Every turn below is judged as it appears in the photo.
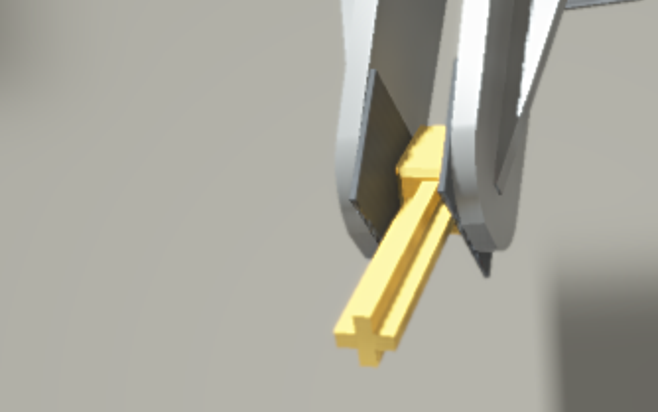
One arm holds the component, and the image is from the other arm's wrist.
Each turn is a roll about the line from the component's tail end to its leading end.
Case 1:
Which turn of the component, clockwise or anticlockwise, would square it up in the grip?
anticlockwise

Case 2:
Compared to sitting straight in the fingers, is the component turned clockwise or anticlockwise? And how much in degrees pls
8° clockwise
